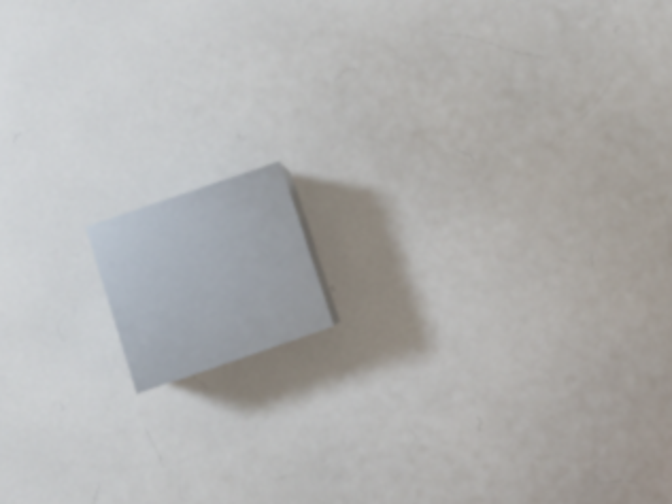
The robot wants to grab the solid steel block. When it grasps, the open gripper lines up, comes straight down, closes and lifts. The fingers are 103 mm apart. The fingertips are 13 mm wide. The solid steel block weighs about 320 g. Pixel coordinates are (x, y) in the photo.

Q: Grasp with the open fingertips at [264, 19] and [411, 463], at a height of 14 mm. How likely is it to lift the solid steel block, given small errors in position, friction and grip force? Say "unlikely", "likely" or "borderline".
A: borderline
